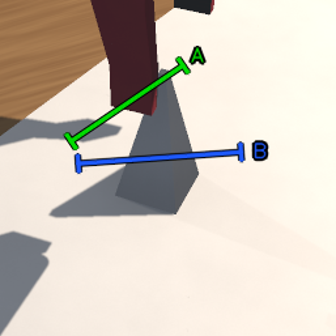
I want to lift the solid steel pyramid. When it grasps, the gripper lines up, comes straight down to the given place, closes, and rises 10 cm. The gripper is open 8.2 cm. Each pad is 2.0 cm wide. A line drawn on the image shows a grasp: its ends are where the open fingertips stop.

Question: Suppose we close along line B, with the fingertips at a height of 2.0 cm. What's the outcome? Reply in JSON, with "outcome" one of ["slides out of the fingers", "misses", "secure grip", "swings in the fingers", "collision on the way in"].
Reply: {"outcome": "secure grip"}
